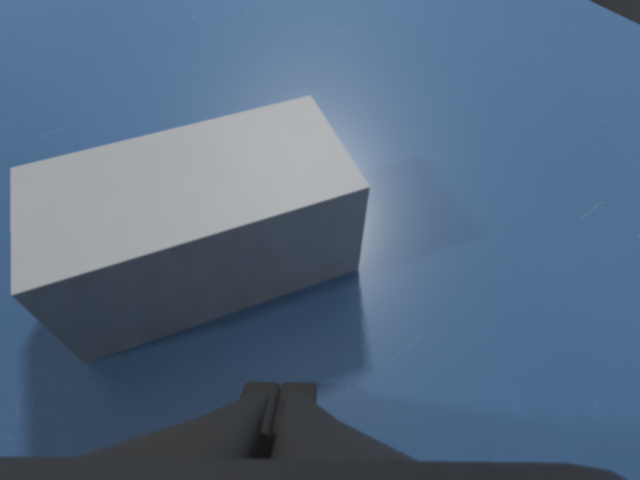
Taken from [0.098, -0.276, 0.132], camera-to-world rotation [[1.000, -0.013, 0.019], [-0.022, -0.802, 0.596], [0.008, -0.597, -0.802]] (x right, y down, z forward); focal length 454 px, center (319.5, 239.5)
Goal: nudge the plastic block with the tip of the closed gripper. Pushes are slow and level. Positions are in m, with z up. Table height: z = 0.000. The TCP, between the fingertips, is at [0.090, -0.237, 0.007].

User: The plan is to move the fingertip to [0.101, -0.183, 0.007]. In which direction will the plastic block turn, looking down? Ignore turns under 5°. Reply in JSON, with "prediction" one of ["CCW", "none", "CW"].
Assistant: {"prediction": "CCW"}
